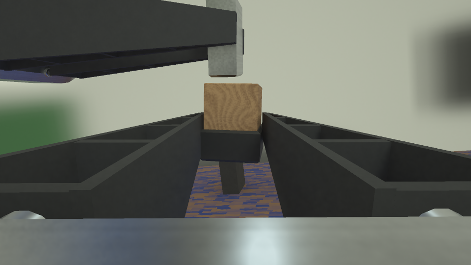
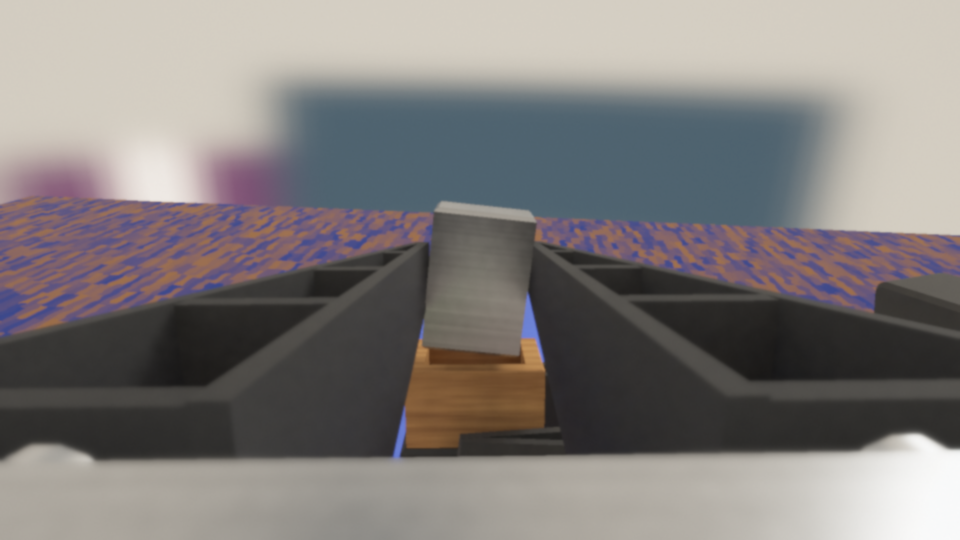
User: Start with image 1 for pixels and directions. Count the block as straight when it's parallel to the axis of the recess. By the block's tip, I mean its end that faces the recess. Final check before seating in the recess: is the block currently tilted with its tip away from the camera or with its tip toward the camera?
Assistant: It is tilted with its tip 6° away from the camera.

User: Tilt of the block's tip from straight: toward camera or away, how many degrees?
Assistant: Away, 6°

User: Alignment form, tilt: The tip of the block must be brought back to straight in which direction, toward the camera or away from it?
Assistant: The tip must be brought back 6° toward the camera.

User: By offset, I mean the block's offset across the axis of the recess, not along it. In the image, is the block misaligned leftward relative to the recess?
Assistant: Yes

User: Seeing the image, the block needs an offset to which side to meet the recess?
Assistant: The right

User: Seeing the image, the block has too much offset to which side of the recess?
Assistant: The left

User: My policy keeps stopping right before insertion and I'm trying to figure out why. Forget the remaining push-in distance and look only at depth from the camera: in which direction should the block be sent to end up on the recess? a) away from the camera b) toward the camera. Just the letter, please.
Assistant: b

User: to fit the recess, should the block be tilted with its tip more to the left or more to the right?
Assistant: left

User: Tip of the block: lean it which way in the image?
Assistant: Left
